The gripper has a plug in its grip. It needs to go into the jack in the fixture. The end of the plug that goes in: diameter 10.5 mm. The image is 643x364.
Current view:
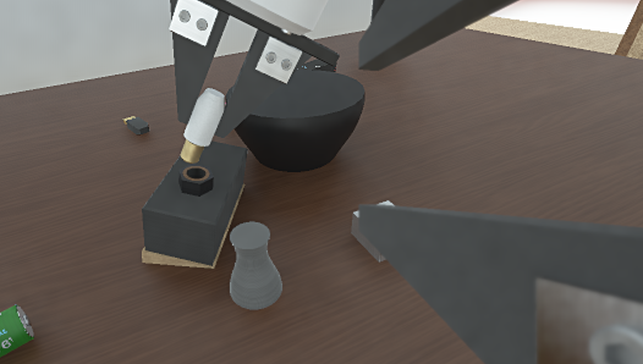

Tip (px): x=188, y=159
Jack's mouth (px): x=196, y=173
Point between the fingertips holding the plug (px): x=201, y=128
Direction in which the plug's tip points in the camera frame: [-0.42, 0.79, 0.44]
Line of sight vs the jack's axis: 55 degrees
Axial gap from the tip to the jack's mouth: 6.5 mm
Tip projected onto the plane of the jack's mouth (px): x=188, y=169
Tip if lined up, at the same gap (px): x=196, y=163

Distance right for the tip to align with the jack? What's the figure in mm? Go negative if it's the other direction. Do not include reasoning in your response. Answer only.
4.5

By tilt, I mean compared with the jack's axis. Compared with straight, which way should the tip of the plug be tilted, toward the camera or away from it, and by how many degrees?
Away from the camera, 4°

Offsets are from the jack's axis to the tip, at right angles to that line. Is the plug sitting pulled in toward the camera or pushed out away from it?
Pushed out away from the camera, 3.5 mm.

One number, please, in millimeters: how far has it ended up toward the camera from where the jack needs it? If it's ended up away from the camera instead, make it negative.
-3.5 mm

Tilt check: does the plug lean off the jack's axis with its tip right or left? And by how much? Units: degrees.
Left, 18 degrees

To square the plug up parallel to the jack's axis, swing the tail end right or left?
Left
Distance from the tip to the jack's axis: 5.7 mm
